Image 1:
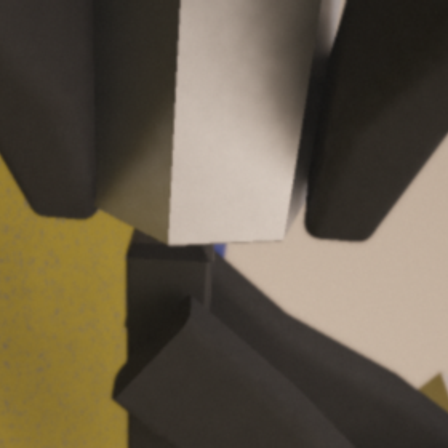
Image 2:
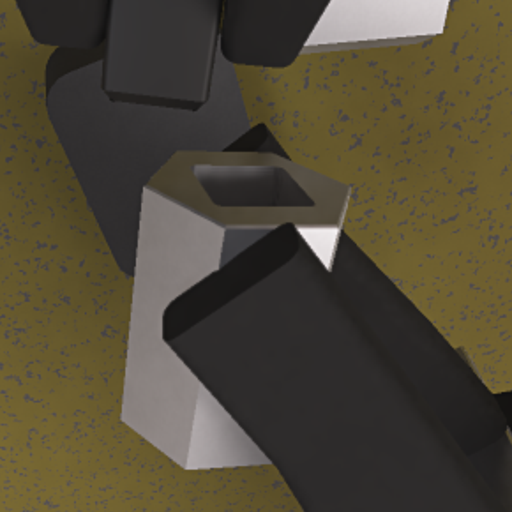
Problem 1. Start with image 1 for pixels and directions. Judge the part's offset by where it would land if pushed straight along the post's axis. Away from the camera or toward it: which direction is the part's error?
Toward the camera.
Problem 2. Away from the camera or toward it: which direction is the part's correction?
Away from the camera.
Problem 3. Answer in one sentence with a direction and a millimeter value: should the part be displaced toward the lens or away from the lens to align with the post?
It should be displaced 14 mm away from the lens.
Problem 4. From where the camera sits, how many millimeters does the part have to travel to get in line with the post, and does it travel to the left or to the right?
4 mm, to the left
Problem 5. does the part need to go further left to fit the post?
yes
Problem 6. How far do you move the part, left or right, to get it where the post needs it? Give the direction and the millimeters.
4 mm left
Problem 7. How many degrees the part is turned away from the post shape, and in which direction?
13.5° clockwise
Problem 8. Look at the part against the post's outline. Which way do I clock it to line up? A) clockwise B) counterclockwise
B
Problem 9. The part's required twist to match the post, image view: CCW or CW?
CCW
